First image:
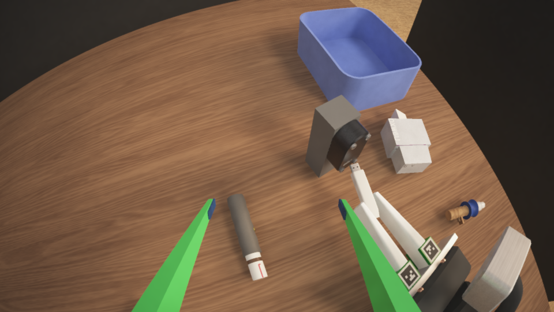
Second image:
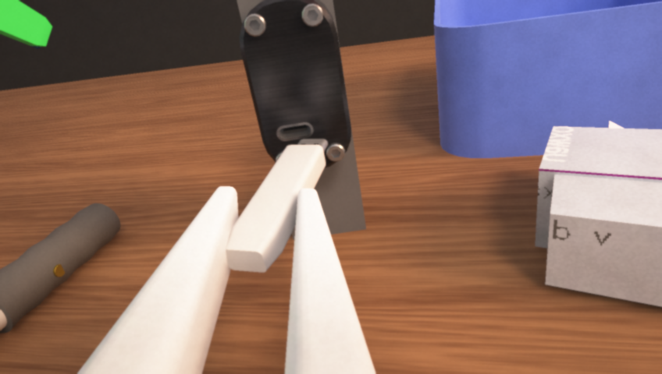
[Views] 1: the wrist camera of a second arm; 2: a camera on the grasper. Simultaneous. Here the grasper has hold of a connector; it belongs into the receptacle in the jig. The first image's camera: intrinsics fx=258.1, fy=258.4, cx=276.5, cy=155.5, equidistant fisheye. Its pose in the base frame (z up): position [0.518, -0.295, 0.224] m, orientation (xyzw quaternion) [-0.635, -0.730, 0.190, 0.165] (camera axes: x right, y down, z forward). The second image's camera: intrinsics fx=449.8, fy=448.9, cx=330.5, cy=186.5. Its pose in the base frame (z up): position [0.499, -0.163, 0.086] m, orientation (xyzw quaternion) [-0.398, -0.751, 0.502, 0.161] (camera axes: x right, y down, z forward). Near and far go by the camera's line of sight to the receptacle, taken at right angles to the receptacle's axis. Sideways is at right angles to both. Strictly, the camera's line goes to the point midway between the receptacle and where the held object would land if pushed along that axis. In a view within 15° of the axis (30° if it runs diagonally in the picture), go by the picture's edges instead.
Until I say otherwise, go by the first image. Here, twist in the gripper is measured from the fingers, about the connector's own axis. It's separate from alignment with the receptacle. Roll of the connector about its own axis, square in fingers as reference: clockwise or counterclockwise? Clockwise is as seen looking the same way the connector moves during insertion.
counterclockwise

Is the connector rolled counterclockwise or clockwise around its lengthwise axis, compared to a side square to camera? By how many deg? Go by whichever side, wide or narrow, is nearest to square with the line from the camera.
Unclear from this view: somewhere between 33° clockwise and 13° counterclockwise. I'd look again from closer, or from another side.

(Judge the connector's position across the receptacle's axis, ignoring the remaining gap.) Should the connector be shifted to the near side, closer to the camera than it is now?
Yes

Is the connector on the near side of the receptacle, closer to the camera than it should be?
No

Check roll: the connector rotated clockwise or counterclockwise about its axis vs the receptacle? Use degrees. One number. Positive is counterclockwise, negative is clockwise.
-1

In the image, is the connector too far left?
No

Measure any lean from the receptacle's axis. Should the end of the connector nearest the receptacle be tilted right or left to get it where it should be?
left

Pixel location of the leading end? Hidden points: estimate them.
x=353, y=164

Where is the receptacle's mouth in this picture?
x=347, y=162

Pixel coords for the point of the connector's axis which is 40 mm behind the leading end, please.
x=370, y=210

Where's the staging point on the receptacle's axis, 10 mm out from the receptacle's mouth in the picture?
x=355, y=171

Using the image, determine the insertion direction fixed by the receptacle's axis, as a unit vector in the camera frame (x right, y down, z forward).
[-0.55, -0.73, 0.41]

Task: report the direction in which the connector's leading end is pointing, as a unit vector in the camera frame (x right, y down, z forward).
[-0.27, -0.89, 0.37]

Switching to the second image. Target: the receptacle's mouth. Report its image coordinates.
x=294, y=131

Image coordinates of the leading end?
x=313, y=142

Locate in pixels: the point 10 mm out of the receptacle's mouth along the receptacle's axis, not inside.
x=293, y=144

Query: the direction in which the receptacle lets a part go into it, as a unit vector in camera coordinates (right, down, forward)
[-0.02, -0.45, 0.89]

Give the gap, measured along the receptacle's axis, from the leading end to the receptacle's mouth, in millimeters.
3 mm

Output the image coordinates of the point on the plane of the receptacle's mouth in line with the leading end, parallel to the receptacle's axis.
x=313, y=138

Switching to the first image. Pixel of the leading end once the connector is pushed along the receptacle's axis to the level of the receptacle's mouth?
x=351, y=161
